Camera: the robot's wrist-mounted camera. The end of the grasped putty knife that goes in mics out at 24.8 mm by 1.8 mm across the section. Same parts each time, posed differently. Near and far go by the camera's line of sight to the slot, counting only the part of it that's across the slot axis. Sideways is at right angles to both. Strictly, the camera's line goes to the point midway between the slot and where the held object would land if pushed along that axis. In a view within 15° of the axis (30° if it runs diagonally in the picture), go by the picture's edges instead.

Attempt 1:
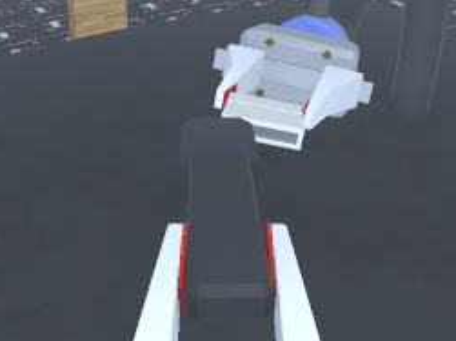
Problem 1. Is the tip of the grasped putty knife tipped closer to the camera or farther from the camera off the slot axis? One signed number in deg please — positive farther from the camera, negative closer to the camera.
-5
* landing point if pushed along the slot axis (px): [216, 116]

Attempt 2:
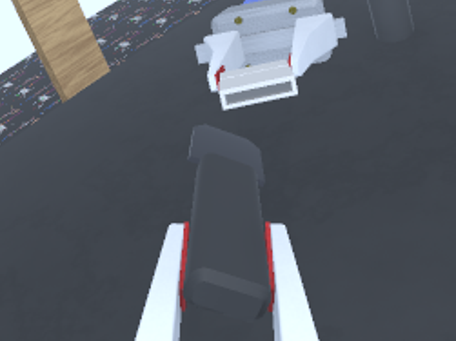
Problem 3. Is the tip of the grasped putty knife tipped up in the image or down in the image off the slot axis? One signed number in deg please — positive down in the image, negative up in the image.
-2
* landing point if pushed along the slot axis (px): [226, 116]

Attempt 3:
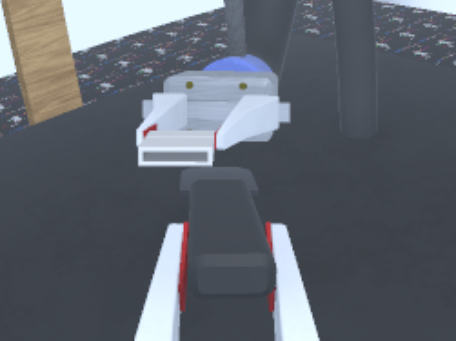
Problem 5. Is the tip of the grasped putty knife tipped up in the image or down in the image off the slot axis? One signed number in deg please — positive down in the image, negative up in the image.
1
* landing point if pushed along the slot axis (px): [216, 153]

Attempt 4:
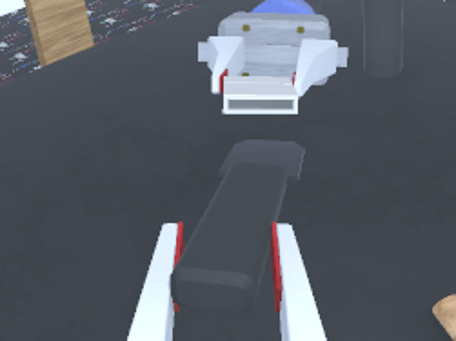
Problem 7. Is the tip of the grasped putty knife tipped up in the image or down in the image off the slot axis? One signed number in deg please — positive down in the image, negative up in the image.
0
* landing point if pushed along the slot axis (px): [266, 119]

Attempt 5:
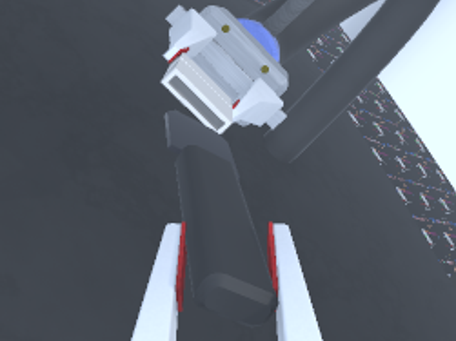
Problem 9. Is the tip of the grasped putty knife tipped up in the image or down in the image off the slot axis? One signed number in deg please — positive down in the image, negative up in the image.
-5
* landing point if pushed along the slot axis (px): [197, 110]

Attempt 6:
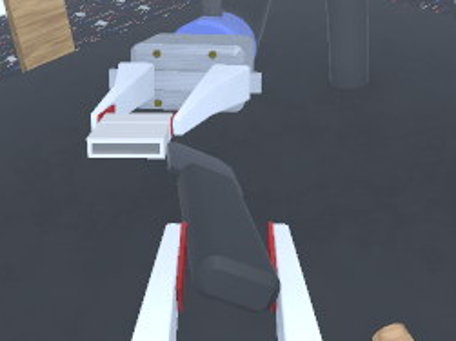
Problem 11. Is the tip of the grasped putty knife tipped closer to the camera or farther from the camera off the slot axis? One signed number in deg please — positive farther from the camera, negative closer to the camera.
5
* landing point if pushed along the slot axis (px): [198, 141]

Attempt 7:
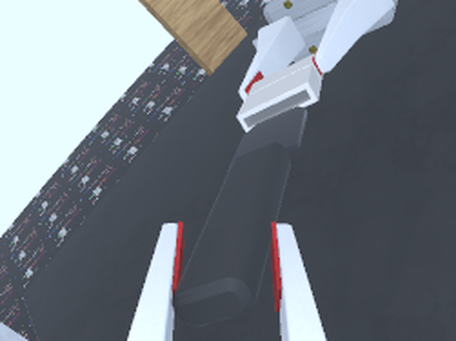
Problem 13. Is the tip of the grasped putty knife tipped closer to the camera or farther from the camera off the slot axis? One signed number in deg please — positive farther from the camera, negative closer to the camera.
0
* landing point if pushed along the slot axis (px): [281, 106]

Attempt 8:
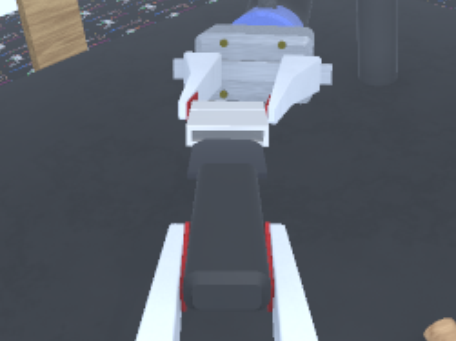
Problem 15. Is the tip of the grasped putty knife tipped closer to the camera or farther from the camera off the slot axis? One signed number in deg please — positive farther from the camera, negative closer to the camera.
0
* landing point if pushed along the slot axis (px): [227, 136]
